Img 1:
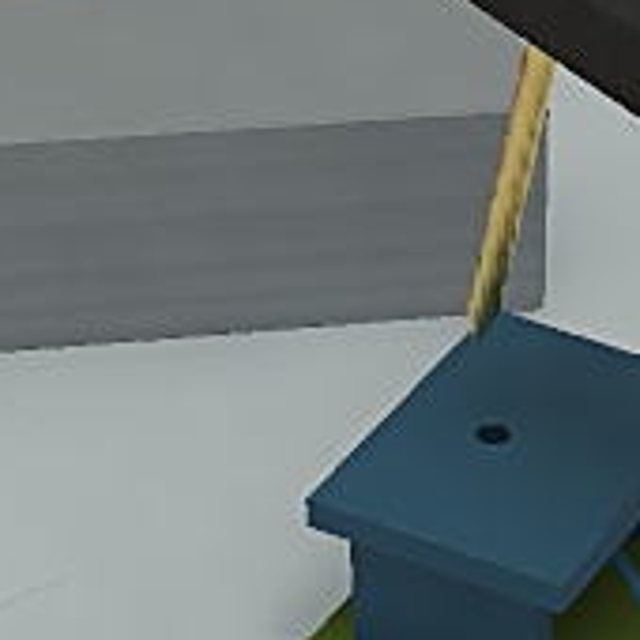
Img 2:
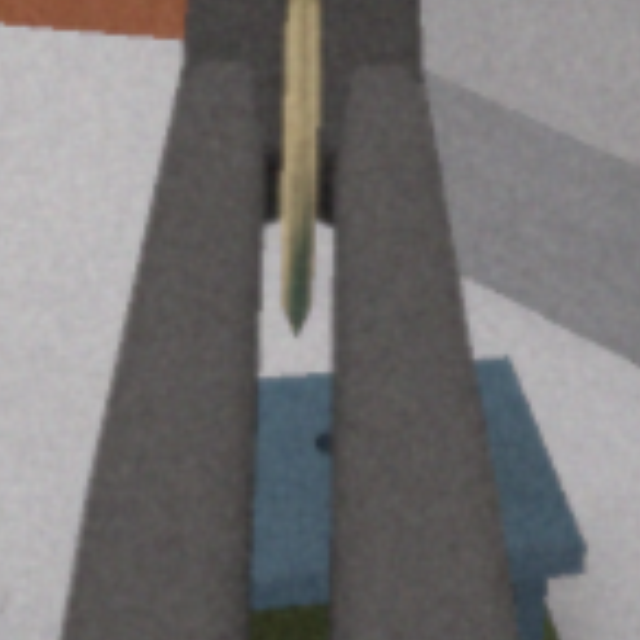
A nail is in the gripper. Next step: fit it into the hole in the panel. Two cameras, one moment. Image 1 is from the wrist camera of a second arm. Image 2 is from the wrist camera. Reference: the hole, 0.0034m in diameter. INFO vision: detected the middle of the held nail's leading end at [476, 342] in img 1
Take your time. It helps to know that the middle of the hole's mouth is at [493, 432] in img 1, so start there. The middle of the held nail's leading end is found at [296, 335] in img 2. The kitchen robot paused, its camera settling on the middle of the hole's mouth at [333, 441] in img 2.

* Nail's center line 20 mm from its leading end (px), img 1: [514, 174]
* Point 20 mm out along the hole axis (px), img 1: [494, 253]
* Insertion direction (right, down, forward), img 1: [-0.08, 0.70, 0.70]
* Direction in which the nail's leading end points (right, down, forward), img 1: [-0.25, 0.59, 0.77]
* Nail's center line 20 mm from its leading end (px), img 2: [299, 177]
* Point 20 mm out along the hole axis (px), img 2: [340, 262]
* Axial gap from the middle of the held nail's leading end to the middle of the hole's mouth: 0.013 m
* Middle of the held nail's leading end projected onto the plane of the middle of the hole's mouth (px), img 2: [292, 445]
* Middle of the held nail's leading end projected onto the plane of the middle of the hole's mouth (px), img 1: [476, 452]

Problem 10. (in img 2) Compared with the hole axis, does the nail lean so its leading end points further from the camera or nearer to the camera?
Further

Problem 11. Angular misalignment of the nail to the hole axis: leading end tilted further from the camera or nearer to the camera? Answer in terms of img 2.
Further

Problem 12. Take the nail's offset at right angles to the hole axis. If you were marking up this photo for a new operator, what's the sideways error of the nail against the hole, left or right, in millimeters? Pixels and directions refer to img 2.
Left, 4 mm

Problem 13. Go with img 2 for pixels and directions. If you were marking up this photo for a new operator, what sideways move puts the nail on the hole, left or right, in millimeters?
Right, 4 mm
